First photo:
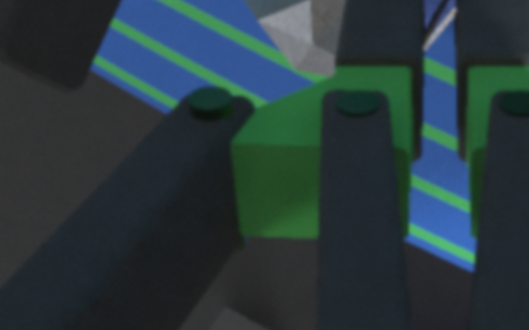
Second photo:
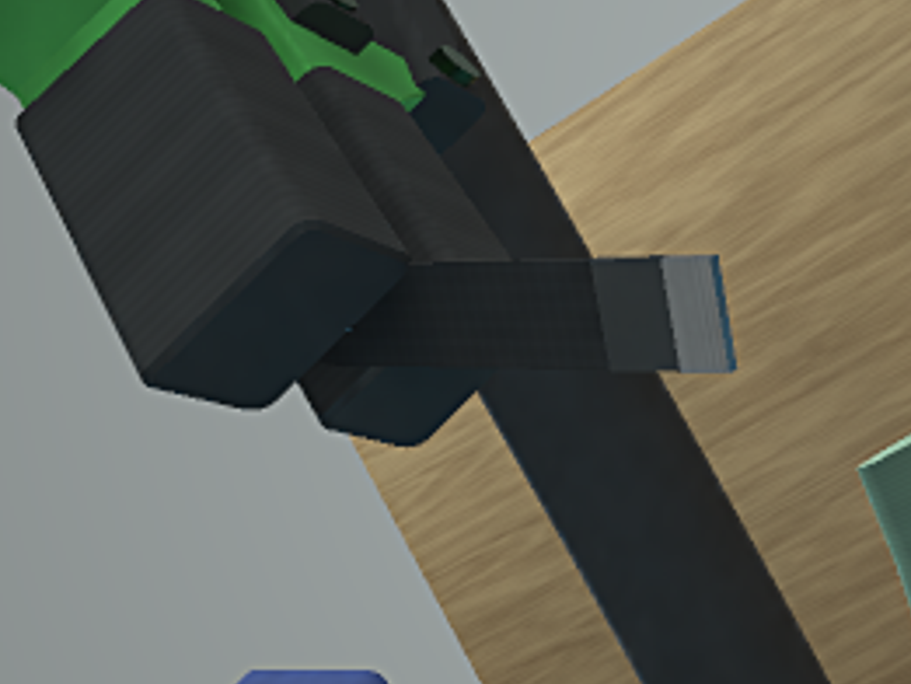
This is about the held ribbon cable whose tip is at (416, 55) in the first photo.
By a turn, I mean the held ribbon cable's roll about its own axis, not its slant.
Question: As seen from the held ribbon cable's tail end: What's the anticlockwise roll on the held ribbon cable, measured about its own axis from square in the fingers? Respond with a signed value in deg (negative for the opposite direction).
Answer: -31.5
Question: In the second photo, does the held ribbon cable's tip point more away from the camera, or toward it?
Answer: toward
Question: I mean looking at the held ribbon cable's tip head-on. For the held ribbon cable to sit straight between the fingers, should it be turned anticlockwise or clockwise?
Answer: clockwise
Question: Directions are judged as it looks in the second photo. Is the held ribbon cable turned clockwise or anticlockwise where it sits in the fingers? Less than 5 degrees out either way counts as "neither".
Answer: anticlockwise
